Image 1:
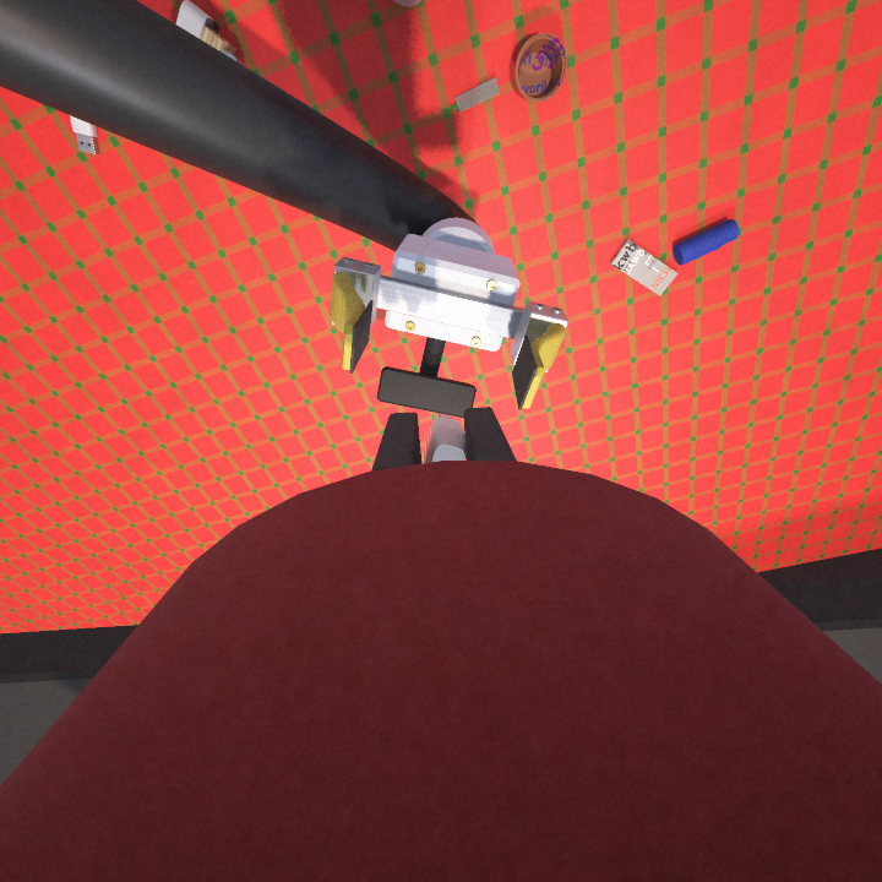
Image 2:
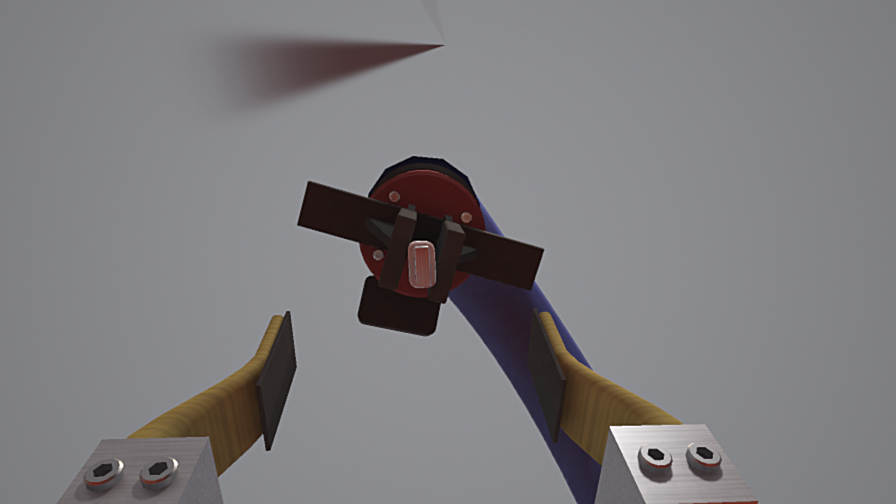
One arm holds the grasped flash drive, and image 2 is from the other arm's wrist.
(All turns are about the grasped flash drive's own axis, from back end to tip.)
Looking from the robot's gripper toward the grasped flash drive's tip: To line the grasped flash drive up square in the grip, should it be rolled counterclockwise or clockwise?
Counterclockwise
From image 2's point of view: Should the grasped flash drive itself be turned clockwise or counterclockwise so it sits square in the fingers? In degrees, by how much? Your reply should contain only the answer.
19 degrees clockwise
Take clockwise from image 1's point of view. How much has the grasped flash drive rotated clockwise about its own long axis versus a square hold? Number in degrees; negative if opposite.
19
